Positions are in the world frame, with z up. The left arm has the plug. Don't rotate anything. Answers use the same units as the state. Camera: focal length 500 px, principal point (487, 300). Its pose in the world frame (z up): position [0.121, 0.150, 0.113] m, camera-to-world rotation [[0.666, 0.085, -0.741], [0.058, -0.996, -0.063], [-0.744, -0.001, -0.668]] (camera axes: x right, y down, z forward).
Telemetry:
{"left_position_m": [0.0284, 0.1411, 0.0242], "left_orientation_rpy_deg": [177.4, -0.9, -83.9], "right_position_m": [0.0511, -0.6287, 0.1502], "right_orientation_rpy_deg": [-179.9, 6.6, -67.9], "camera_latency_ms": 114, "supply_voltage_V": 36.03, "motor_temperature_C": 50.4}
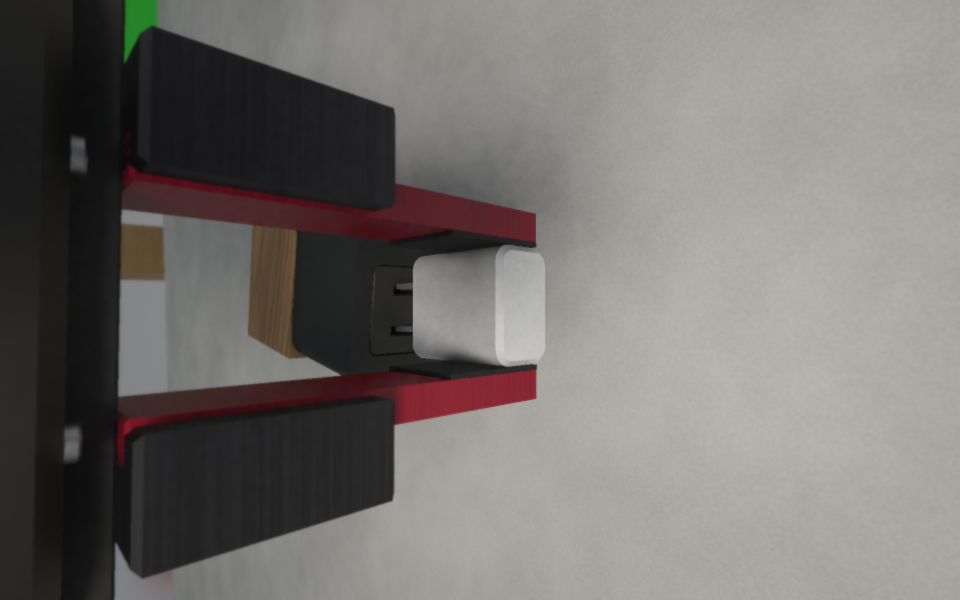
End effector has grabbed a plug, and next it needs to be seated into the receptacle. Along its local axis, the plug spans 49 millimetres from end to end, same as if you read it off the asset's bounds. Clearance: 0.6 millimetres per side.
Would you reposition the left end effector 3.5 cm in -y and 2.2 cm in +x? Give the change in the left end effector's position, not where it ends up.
[0.0220, -0.0350, 0.0000]
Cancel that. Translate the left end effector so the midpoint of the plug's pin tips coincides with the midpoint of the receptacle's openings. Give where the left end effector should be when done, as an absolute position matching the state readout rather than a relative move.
[0.0259, 0.1399, 0.0229]
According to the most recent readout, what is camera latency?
114 ms
